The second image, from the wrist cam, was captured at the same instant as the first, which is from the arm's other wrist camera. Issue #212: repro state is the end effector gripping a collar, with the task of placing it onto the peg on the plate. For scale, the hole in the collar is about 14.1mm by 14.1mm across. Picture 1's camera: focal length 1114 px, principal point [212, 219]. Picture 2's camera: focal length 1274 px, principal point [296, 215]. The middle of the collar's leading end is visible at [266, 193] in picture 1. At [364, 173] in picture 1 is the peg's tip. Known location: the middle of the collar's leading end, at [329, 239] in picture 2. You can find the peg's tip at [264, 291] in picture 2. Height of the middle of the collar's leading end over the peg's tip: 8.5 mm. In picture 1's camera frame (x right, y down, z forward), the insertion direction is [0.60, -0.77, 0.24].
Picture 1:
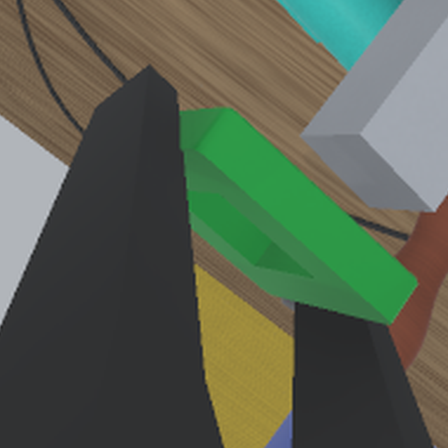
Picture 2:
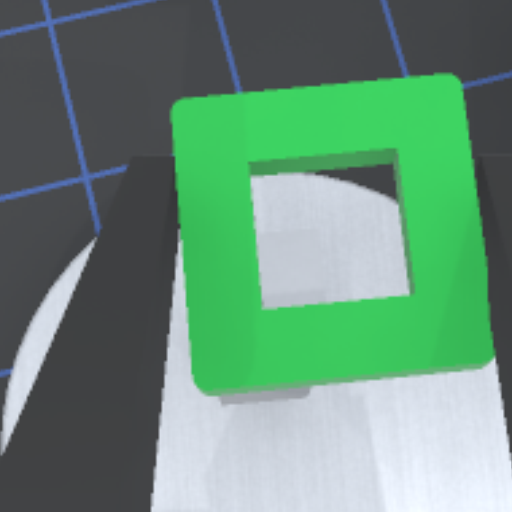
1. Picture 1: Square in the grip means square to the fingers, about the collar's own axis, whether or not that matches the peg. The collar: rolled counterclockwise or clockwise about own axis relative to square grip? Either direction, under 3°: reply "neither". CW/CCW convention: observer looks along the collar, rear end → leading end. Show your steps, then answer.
Across its leading end, its midline runs from [172, 109] to [351, 270]
Square in the fingers, that would run from [178, 109] to [344, 269]
So it's rolled about 6° counterclockwise
So: counterclockwise

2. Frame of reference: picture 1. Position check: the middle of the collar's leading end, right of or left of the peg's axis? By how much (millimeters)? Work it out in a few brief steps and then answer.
Leading end at [266, 193], peg at [364, 173]
Gap along the axis ≈ 8.5 mm
Pushed straight on, it lands at [311, 133]
Its miss has a component of 66.2 px left
Scale that way ≈ 9.19 px/mm
Offset = 66.2 / 9.19 = 7.2 mm
So: 7.2 mm left

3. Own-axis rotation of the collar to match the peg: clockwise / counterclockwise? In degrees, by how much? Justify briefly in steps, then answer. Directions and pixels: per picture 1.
Across its leading end, its midline runs from [172, 109] to [351, 270]
Matched to the peg, that would run from [173, 109] to [351, 270]
So it's rolled about 0°
So: 0°

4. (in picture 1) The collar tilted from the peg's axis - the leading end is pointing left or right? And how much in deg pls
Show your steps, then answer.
Leading end at [266, 193]
10 mm back along its center line: [212, 267]
If it were straight, that would be at [210, 265]
The difference has a component of 2.3 px right
At about 9.49 px/mm, that's 2.3 / 9.49 = 0.2 mm
Its rear end leans asin(0.2 / 10) = 1° that way, so its leading end points left
So: 1° left

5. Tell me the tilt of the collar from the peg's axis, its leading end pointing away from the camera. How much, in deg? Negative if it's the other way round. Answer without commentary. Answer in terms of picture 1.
-1
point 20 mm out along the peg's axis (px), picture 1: [257, 318]
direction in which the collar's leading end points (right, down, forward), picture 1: [0.58, -0.79, 0.21]
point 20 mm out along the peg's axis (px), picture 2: [266, 252]
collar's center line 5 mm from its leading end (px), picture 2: [330, 227]
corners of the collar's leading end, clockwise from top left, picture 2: [175, 117], [453, 90], [491, 368], [197, 398]
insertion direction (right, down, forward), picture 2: [-0.03, 0.23, 0.97]
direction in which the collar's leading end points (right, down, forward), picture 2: [0.00, 0.24, 0.97]
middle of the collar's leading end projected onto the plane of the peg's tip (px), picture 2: [324, 257]
